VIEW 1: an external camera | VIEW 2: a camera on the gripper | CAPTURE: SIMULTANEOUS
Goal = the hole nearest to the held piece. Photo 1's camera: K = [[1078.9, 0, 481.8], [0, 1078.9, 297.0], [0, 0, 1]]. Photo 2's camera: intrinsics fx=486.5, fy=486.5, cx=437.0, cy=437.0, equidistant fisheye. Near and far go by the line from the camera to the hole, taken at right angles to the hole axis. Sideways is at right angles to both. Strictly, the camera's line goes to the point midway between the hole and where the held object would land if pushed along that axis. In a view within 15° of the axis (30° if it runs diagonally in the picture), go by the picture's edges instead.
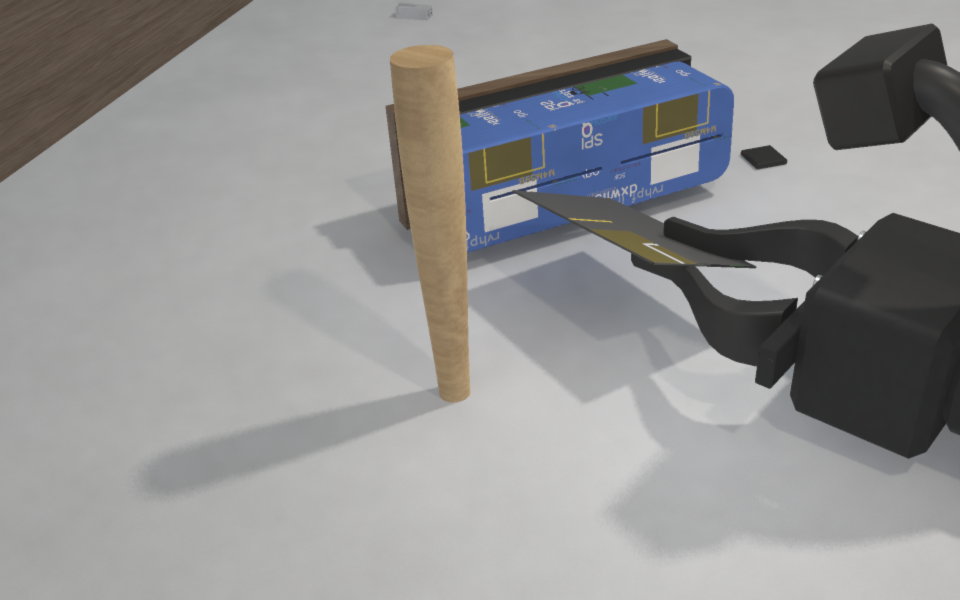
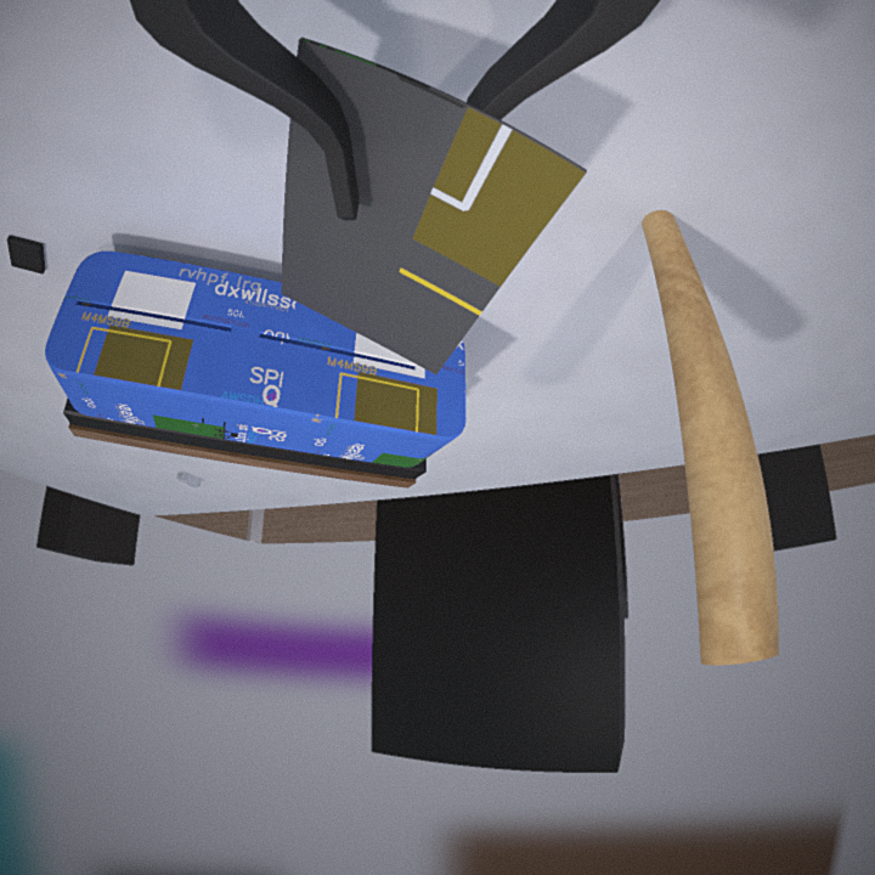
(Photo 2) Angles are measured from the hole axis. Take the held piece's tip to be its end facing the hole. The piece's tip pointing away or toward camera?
away
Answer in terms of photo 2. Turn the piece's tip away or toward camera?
toward
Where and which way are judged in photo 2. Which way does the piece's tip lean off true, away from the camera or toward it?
Away
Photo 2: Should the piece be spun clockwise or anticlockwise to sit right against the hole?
anticlockwise
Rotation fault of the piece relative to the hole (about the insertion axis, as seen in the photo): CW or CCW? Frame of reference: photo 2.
CW
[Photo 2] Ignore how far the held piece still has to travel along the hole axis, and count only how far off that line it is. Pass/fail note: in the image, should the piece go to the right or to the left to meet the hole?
To the left
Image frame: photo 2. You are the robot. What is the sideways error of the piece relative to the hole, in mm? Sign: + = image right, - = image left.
+2 mm
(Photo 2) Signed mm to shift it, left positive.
2 mm
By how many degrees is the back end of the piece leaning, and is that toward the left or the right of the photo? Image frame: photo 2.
7°, toward the left.
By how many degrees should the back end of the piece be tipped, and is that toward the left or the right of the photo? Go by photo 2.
7°, toward the right.
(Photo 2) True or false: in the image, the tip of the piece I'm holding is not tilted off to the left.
True
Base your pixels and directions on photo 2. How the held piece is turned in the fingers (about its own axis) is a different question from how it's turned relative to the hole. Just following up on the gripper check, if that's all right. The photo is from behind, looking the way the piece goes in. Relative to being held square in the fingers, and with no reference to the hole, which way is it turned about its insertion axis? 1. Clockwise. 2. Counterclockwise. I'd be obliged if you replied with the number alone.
1
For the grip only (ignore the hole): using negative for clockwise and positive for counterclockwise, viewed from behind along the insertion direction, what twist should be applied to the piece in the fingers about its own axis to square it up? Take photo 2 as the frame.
24°
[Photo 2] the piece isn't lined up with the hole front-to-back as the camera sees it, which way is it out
forward, toward the camera
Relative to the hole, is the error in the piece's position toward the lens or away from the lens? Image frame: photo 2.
Toward the lens
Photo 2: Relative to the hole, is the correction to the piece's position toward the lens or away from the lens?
Away from the lens
